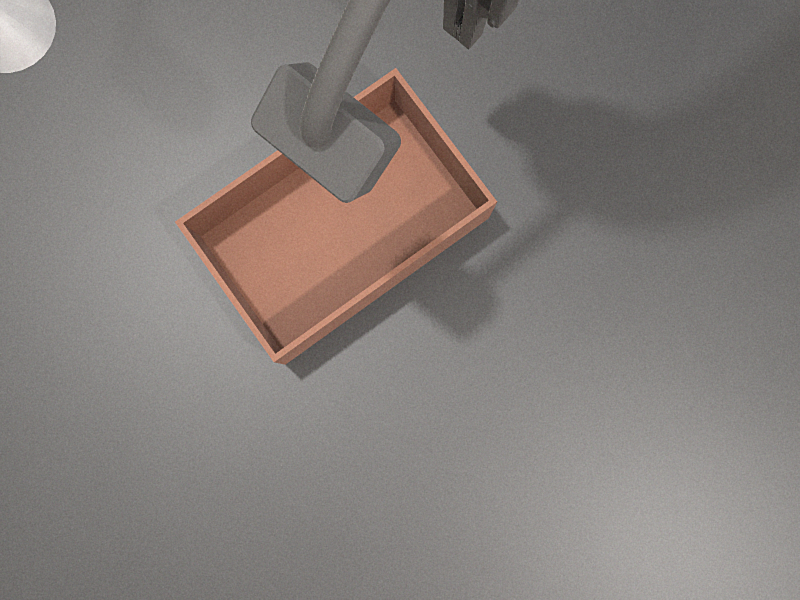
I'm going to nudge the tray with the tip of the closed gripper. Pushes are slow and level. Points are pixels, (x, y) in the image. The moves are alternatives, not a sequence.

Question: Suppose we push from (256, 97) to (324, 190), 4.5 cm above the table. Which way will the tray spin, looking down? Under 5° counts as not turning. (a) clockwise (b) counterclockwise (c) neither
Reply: c

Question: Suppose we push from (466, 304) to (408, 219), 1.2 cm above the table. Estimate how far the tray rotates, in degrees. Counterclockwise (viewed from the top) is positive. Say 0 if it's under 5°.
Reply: 21

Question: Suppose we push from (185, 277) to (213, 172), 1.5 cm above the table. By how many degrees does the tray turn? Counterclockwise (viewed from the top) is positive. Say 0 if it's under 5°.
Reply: -26

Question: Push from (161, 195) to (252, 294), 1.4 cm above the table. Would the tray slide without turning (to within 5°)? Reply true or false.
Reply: false

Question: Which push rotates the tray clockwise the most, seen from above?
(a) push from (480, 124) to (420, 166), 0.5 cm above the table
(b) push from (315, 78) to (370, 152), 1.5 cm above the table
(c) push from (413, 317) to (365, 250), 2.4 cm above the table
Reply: (b)

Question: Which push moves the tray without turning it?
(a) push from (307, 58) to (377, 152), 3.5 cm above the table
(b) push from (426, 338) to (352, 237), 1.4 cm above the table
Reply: (b)
